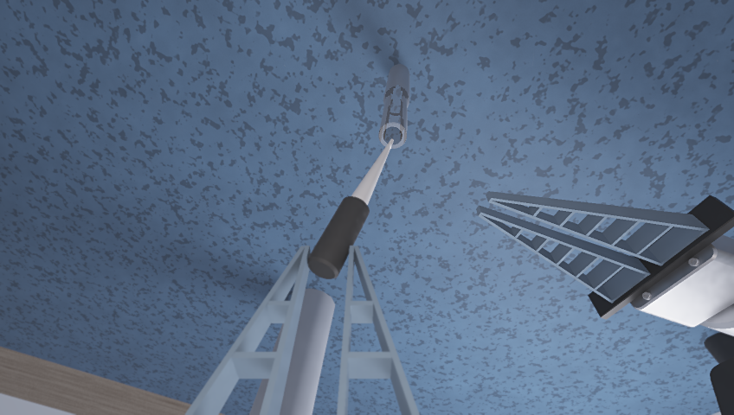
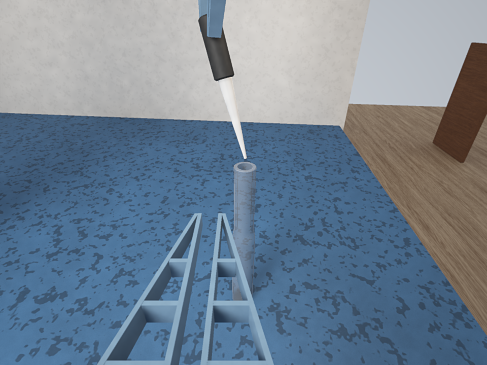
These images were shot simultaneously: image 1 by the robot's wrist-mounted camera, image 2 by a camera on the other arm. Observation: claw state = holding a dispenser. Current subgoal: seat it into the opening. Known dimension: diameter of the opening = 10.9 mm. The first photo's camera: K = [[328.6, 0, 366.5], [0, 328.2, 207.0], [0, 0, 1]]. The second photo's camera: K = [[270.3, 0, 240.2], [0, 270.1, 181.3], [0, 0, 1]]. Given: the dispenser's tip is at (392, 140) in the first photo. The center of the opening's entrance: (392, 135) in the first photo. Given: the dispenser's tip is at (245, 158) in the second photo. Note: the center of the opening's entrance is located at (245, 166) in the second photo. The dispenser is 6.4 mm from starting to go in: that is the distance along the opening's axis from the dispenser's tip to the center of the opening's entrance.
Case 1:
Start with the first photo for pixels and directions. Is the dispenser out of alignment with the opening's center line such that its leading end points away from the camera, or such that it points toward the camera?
toward
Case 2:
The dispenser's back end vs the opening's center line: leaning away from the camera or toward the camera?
away
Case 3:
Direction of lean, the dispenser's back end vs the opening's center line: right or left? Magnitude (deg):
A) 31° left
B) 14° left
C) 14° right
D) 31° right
B
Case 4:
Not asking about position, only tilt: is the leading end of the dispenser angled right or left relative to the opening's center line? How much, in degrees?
right, 14°
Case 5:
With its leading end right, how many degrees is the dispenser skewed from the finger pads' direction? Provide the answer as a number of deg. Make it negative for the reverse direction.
20
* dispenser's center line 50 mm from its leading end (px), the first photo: (358, 201)
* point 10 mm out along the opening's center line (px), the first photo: (391, 143)
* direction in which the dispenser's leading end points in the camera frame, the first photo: [0.35, -0.68, 0.64]
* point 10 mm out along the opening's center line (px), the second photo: (245, 153)
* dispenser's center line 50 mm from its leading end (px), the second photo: (226, 83)
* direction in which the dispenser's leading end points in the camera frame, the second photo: [0.25, 0.91, 0.33]
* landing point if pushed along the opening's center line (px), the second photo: (245, 166)
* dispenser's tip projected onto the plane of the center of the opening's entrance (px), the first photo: (392, 135)
